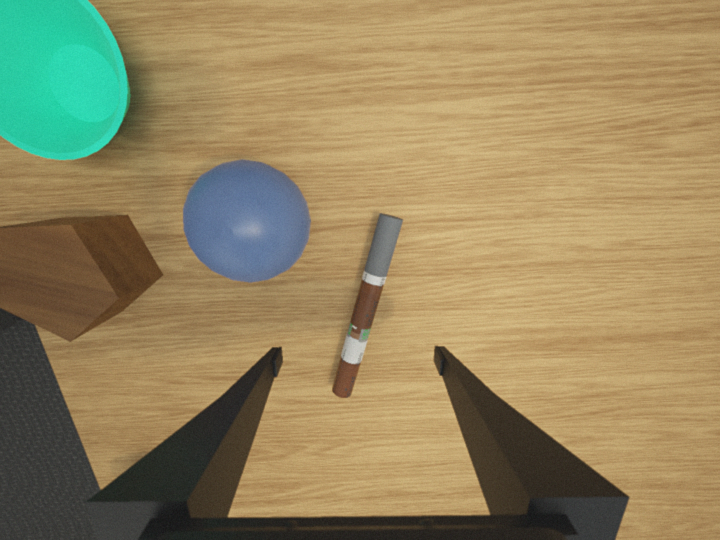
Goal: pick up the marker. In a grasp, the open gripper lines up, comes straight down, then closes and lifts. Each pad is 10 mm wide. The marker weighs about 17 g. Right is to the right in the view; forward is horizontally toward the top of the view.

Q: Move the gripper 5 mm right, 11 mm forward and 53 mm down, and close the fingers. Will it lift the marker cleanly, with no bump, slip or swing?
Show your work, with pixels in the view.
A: Open fingertips: (305, 299) and (424, 299)
Their height above the table: 5 mm
Way in: clear.
The fingers overlap it by 11 mm from their tips.
Width at the pads: 18 mm
Once gripped, the pads press on it about 5° from head-on.
Weight: about 17 g
Center of mass: (364, 310), 8 mm horizontally from the middle of where it's gripped
The pads can hold that.
Answer: Yes
